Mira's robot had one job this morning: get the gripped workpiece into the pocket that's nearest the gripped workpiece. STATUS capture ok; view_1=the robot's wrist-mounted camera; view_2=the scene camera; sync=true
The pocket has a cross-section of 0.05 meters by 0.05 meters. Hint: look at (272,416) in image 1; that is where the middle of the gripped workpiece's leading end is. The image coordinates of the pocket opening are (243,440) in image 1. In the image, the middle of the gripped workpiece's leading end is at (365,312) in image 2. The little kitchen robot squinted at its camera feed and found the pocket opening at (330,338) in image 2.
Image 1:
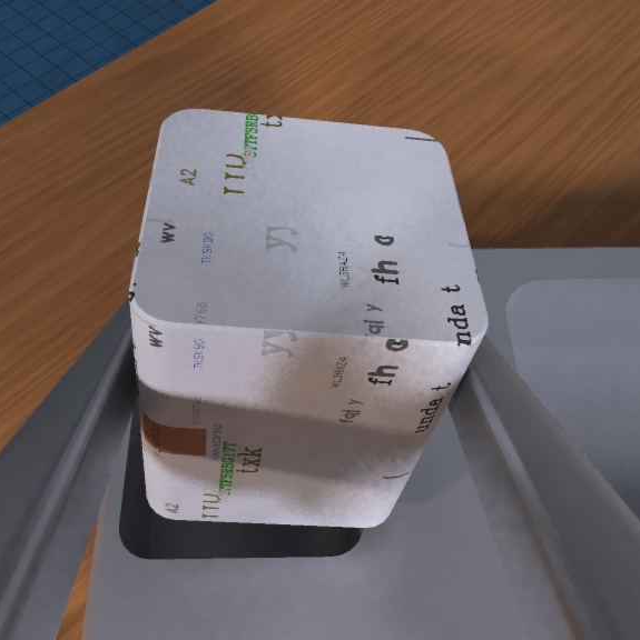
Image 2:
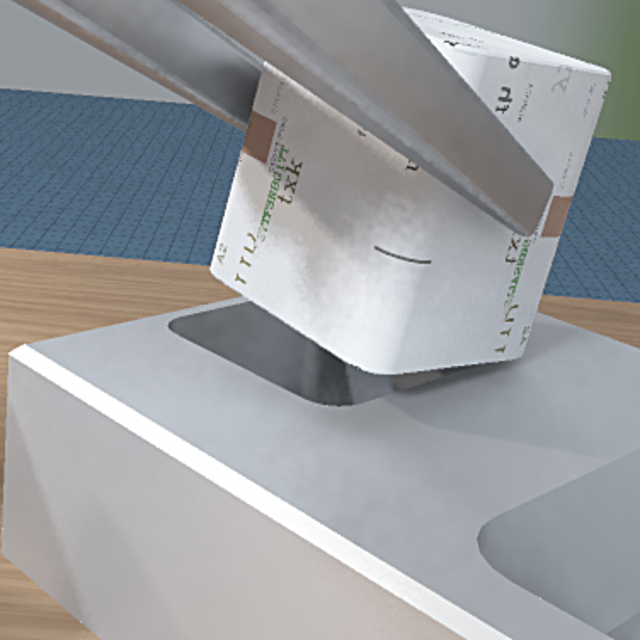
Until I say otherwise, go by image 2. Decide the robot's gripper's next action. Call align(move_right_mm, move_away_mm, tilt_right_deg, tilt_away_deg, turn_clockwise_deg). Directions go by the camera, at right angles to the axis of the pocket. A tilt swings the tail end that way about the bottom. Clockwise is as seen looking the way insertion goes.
align(-6.3, 2.5, -10, -1, -1)
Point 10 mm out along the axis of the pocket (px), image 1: (240,421)
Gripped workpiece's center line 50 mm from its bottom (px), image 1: (303,246)
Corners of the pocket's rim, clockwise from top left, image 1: (140,343), (350,341), (366,556), (114,560)
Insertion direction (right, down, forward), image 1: [0.00, 0.54, 0.84]
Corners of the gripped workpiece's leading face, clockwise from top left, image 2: (200,268), (361,263), (530,357), (370,377)
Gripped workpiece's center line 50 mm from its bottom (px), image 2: (436,66)
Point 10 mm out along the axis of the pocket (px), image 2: (334,290)
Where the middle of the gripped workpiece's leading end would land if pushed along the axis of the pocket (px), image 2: (361,346)
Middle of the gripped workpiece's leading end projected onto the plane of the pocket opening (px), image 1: (272,430)

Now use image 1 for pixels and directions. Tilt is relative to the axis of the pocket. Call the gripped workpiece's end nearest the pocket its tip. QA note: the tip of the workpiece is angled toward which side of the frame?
Left

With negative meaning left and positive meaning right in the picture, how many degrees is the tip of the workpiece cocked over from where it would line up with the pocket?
-8°
